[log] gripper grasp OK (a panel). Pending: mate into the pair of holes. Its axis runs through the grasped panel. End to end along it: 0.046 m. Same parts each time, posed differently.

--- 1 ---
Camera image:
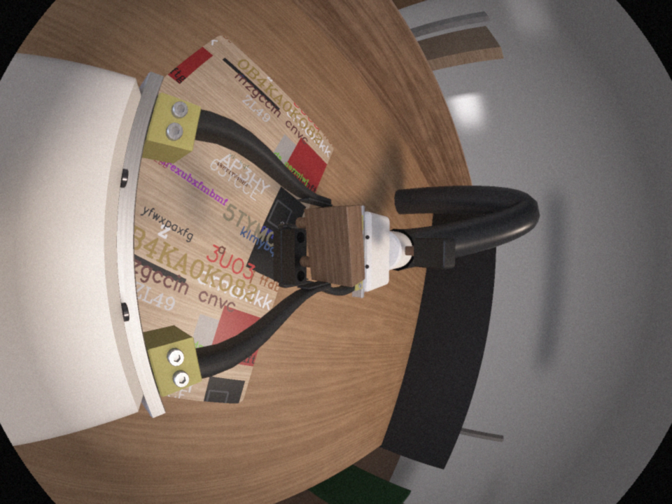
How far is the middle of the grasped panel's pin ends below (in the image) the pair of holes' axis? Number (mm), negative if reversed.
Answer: -10.3

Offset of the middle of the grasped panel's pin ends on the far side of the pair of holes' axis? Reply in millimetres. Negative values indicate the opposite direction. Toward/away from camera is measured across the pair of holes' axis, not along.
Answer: -1.2

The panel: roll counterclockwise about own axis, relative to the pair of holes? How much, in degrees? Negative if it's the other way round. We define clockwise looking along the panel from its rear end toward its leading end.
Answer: 11
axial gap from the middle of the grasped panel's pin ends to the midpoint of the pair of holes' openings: 1.1 mm

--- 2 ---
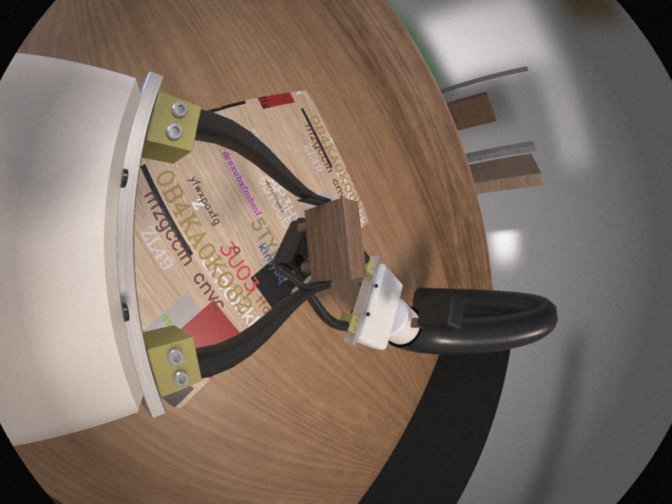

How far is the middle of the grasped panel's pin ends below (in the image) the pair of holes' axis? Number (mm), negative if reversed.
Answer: 3.5

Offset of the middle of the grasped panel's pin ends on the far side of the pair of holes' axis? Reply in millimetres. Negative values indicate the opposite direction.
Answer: -5.7

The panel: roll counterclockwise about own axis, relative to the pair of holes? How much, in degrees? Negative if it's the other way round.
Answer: 31
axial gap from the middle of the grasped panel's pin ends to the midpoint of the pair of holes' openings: 1.7 mm

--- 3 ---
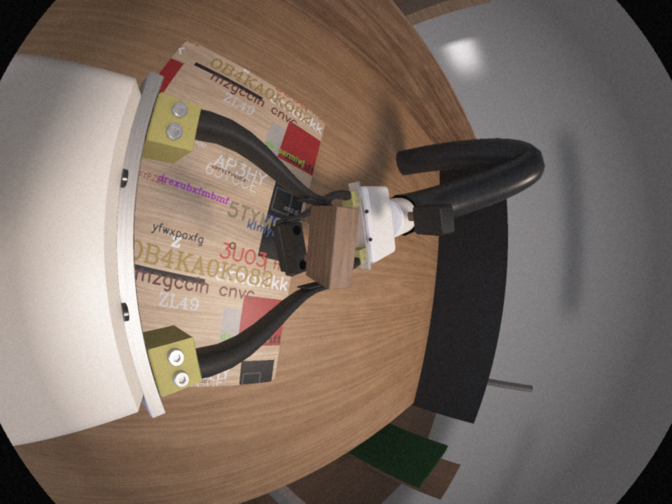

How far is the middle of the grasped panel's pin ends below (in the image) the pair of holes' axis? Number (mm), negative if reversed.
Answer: -6.7

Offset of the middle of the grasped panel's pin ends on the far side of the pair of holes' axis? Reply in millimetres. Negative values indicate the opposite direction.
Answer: -2.1

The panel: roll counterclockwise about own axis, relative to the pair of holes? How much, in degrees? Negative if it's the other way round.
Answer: -12
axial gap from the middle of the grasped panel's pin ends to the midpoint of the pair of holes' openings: 14.2 mm

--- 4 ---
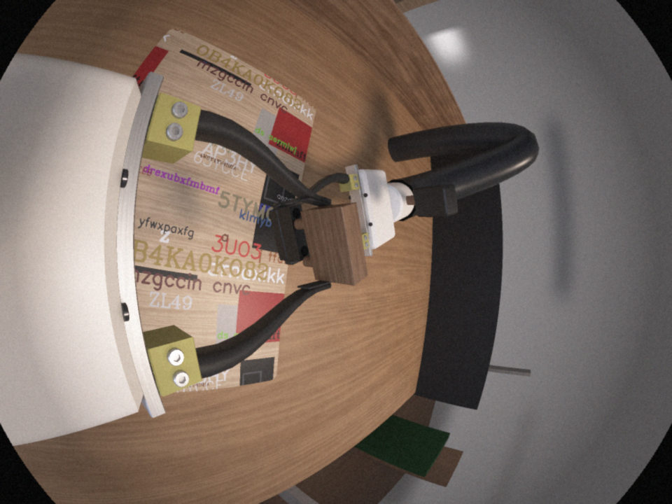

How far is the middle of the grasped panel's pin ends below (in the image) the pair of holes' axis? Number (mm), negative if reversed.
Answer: 7.8

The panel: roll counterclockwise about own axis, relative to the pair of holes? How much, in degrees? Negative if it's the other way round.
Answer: 2
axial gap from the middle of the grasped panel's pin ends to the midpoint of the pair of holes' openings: 0.8 mm

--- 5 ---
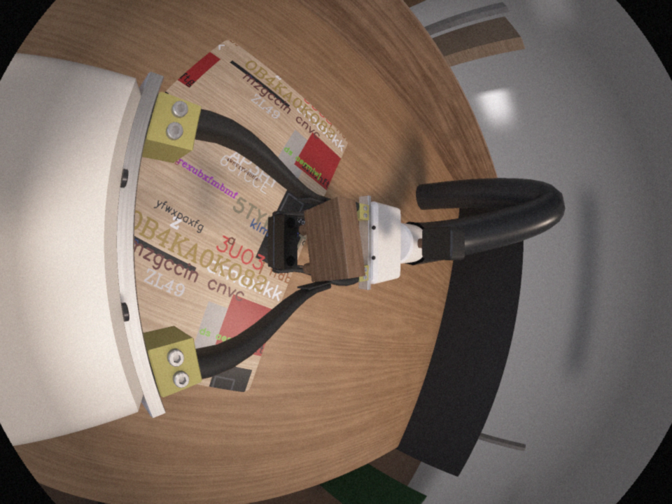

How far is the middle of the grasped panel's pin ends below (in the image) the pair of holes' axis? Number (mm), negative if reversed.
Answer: 5.4

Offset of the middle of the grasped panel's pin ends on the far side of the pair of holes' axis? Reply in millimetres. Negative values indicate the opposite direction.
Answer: 6.9

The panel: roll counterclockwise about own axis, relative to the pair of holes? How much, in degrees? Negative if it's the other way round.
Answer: 0
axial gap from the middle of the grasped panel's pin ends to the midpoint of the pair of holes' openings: 7.6 mm

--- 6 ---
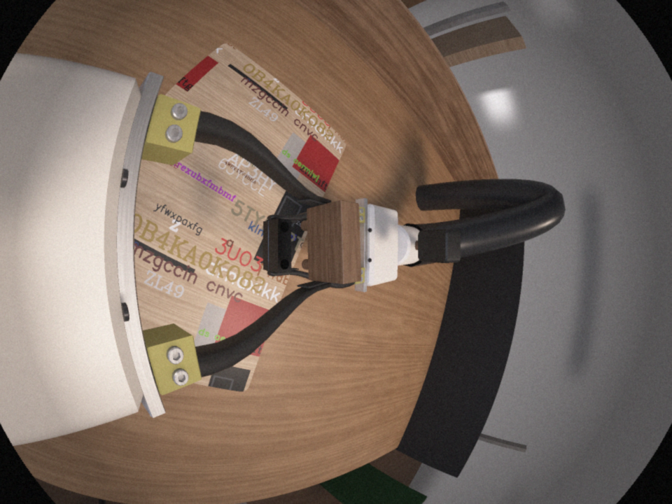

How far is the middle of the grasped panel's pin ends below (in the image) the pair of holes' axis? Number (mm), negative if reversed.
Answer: -0.5

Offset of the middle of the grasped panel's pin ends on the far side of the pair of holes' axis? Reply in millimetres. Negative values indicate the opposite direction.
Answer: 9.5

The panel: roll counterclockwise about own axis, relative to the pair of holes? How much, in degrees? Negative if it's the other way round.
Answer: 0
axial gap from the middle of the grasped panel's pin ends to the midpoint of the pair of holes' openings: 12.5 mm

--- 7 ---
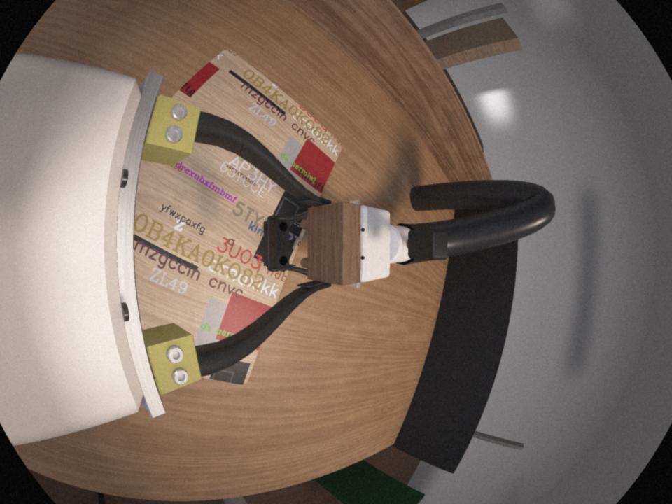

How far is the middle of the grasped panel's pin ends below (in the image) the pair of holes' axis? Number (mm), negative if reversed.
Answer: 0.0

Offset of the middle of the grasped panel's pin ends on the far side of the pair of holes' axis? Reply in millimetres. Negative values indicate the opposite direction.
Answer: 0.0

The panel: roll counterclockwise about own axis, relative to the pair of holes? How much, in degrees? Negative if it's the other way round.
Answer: 0
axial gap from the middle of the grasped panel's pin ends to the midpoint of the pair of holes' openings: 28.5 mm

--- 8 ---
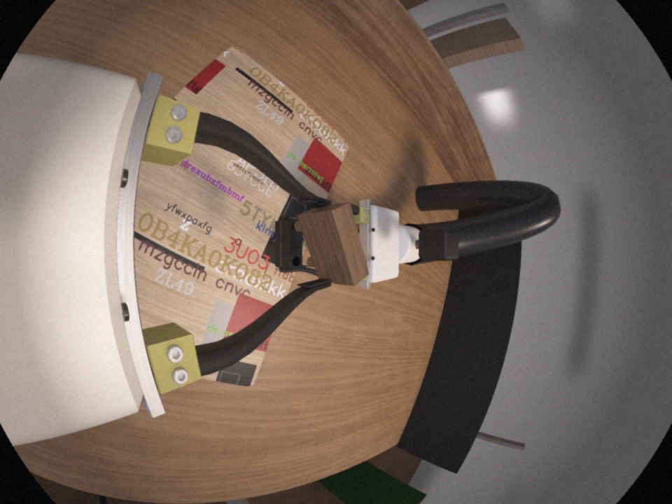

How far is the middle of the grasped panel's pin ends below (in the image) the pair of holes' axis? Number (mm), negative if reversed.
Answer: 0.4

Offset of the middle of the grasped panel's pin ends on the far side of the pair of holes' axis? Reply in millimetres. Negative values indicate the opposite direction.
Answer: -5.7

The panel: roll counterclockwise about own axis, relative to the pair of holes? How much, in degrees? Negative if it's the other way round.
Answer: 24
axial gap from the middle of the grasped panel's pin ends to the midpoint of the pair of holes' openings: 18.1 mm
